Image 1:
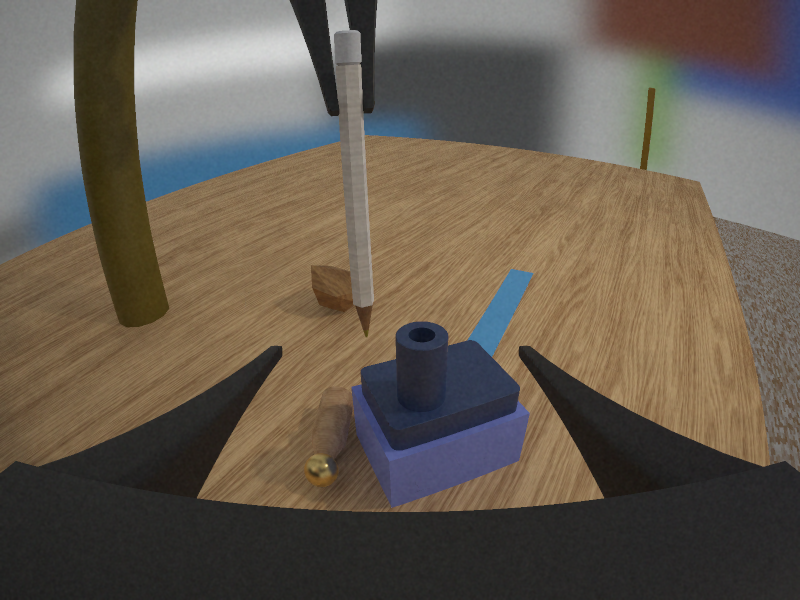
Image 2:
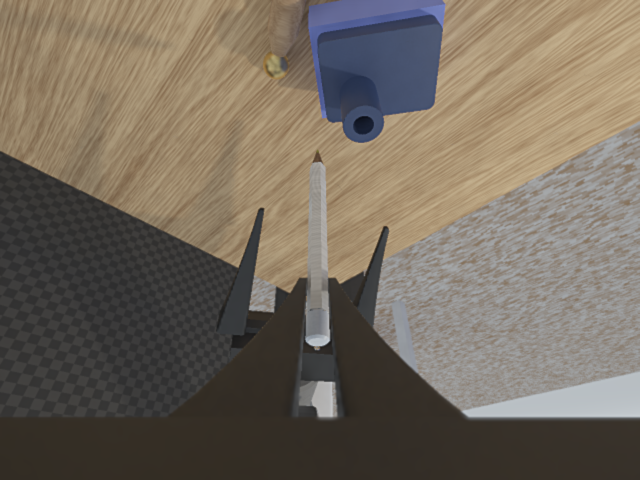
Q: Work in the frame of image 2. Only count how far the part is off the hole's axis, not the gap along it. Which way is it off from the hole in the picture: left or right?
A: Left
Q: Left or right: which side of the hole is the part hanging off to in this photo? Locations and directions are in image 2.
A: left
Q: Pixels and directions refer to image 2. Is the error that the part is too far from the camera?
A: Yes
